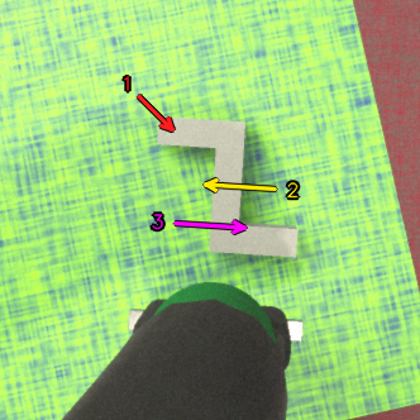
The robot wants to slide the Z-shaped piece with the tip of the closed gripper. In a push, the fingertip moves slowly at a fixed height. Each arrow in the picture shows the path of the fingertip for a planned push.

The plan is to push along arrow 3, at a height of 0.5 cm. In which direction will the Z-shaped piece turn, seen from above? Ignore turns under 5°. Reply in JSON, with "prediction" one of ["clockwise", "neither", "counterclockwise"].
{"prediction": "counterclockwise"}
